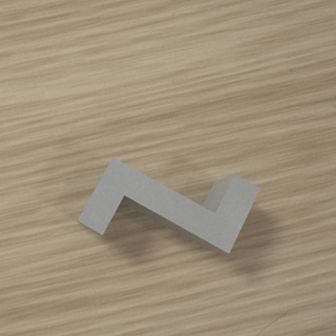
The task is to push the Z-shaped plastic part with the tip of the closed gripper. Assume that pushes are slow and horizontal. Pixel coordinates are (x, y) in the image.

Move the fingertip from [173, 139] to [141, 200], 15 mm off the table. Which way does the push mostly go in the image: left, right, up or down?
down

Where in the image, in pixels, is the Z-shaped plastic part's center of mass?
[163, 206]

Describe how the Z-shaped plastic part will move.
It slides, and turns counterclockwise by about 20° (seen from above).
